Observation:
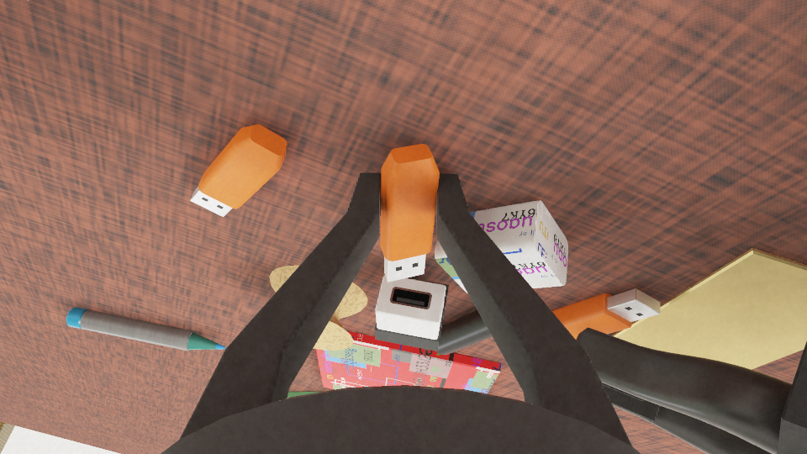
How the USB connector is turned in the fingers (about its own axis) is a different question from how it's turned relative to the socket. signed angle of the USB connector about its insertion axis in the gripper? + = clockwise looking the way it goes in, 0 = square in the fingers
-18.7°
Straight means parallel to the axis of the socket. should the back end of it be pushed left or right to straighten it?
left
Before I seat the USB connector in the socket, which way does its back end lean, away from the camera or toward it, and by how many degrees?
Away from the camera, by 11.4 degrees.
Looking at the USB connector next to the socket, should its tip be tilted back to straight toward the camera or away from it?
Its tip should be tilted back away from the camera.
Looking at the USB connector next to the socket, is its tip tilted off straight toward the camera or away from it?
Its tip is tilted off toward the camera.
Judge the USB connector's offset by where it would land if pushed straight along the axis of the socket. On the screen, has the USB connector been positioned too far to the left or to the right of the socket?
It has been positioned too far to the left.
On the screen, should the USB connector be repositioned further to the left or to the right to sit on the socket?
It should be repositioned further to the right.
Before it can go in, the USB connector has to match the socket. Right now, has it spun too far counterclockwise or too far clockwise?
counterclockwise
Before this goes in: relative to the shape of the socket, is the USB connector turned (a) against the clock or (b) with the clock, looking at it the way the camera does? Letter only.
a
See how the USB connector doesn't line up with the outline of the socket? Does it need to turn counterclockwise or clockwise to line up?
clockwise
